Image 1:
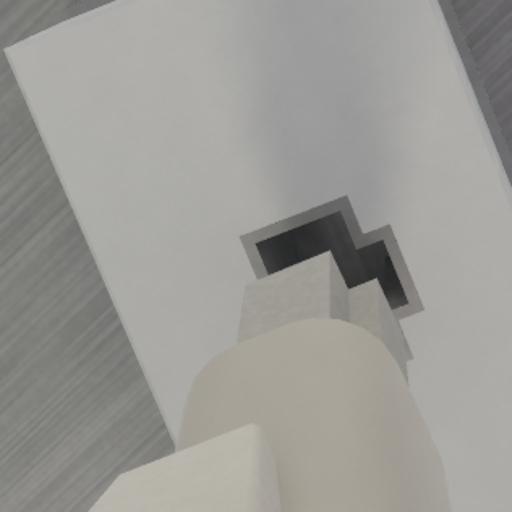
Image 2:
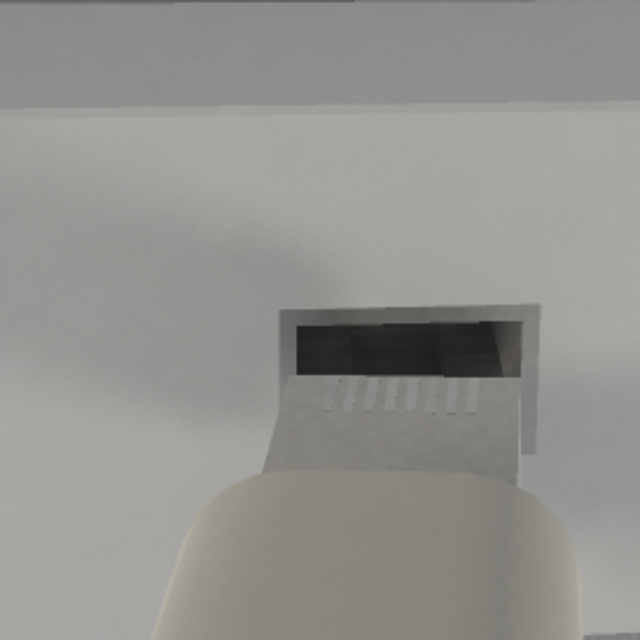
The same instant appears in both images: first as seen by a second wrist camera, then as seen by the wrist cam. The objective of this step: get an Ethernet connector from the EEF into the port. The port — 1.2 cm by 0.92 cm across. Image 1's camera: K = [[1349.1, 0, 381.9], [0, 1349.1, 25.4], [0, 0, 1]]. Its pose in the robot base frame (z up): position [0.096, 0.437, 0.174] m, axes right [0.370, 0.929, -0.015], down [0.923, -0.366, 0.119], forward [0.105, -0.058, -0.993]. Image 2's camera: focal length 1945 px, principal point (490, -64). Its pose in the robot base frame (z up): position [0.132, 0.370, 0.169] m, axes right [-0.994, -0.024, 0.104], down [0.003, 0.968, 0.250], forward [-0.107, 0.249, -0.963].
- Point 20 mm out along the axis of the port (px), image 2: (438, 598)
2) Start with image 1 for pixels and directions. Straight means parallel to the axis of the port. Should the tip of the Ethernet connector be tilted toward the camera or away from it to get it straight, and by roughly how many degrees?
Away from the camera, 7°
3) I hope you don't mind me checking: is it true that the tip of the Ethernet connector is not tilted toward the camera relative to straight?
No
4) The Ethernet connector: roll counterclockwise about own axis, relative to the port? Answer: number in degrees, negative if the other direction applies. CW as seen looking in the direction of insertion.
1
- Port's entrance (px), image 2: (409, 383)
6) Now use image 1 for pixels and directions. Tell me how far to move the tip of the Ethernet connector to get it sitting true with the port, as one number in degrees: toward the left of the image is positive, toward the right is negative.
-4°
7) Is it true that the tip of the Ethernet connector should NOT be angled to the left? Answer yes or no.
yes
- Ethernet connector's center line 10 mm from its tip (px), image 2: (390, 542)
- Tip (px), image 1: (320, 334)
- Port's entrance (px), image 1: (327, 297)
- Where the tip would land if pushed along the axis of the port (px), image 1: (325, 306)
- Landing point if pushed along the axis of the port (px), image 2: (398, 376)
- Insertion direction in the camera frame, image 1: [0.02, -0.12, 0.99]
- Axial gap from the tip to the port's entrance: 6.2 mm
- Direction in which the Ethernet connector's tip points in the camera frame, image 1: [-0.03, -0.24, 0.97]
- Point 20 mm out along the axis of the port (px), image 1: (309, 400)
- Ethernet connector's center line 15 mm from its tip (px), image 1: (317, 446)
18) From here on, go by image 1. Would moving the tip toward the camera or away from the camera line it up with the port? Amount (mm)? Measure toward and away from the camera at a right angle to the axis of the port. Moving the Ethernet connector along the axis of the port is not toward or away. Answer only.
0.7 mm toward
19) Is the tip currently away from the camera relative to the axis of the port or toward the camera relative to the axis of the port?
Away
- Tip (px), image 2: (405, 433)
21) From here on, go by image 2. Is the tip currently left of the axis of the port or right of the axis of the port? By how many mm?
0.5 mm left
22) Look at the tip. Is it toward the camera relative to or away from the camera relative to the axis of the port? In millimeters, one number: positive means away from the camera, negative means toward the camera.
-0.5
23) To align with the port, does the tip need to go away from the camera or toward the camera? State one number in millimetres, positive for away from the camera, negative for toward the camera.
0.5
